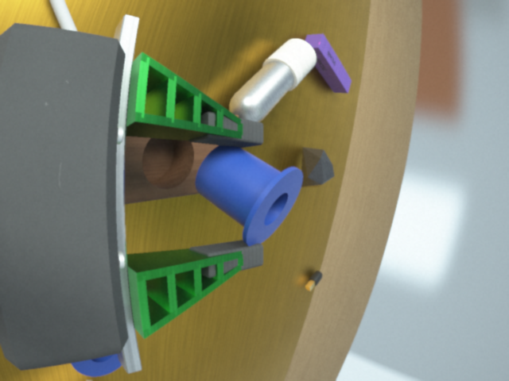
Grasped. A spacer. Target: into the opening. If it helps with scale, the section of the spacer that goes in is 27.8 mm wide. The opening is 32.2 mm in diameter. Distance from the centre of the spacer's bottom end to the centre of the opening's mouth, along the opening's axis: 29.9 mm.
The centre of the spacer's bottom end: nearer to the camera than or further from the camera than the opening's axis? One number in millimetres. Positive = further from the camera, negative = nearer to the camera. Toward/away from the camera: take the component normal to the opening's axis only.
+7.4
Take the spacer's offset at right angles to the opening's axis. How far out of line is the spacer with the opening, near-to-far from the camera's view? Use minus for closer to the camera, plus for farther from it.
+7.4 mm
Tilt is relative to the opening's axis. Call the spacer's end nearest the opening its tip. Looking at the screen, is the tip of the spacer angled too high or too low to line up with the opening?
Too high
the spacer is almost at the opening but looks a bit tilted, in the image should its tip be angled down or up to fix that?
its tip should be angled down.
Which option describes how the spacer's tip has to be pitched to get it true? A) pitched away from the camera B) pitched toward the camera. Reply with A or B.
A
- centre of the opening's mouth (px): (169, 159)
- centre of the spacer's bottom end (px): (217, 169)
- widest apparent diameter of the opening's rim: 62 px
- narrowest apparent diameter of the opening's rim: 51 px
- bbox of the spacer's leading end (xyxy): [195, 142, 238, 195]
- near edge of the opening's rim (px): (143, 152)
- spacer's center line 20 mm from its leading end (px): (251, 192)
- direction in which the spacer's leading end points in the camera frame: [-0.77, -0.51, 0.39]
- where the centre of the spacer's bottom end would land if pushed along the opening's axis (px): (181, 160)
